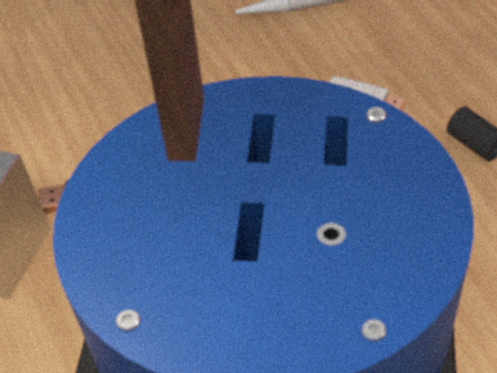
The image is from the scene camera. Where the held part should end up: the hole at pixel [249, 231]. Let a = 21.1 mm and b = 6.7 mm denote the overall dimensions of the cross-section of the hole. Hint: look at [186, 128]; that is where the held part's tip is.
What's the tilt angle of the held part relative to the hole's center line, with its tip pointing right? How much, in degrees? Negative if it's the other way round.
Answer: -0.4
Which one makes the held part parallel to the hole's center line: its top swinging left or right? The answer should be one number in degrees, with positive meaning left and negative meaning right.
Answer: 0.4
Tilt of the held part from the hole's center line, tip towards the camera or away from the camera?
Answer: Away
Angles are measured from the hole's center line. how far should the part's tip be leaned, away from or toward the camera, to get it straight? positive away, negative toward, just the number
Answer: -1.8°
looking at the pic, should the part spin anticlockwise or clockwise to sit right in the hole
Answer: clockwise
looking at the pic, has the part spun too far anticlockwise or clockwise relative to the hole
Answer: anticlockwise
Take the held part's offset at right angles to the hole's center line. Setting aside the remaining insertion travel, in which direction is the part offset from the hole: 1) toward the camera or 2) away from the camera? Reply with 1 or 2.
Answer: 1
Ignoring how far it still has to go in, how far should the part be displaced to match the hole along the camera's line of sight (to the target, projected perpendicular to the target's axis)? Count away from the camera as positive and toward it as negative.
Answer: +2.8 mm
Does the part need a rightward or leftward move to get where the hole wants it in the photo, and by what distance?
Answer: Rightward, 11.6 mm
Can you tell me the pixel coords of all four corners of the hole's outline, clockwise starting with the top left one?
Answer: [240, 202], [264, 202], [257, 261], [232, 260]
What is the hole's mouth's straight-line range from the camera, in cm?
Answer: 22.0 cm
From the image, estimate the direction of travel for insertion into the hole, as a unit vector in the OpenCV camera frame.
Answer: [0.00, 0.58, 0.81]
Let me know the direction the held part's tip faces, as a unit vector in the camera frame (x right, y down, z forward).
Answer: [-0.02, 0.56, 0.83]
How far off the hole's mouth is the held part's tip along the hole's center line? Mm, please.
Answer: 40.5 mm
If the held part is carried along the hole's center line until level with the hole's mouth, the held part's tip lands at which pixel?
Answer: [207, 244]
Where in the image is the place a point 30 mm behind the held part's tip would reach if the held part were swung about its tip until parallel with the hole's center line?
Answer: [165, 12]
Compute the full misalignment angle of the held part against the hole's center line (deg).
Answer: 1.9°
